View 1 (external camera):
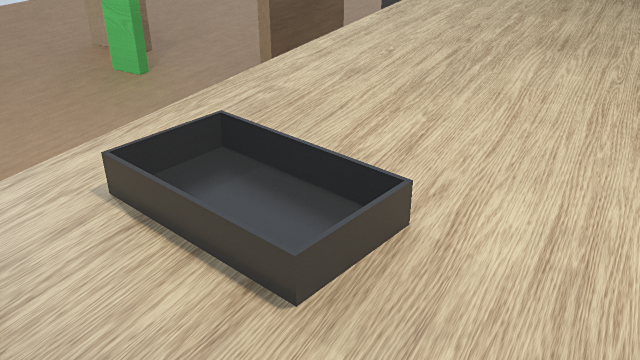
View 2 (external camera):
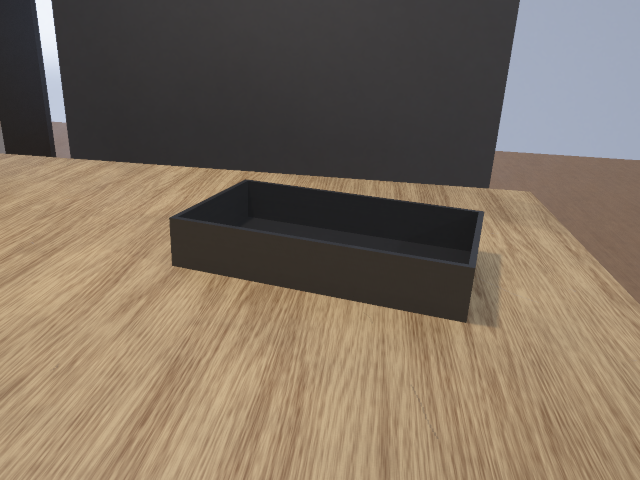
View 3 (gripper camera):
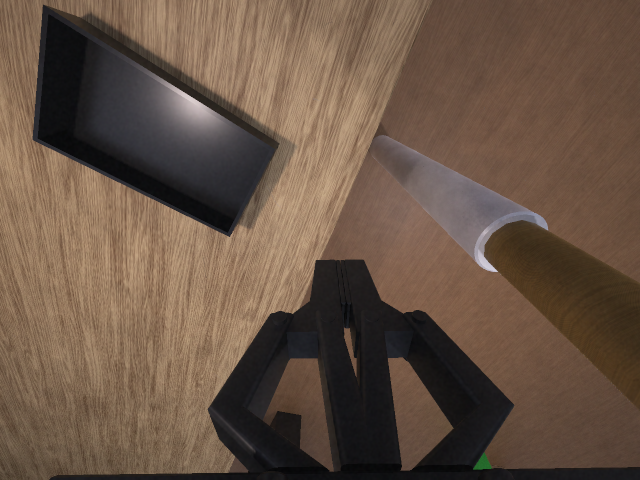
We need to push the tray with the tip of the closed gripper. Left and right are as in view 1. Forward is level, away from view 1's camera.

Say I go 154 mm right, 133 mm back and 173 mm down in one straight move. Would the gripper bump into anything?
Yes.
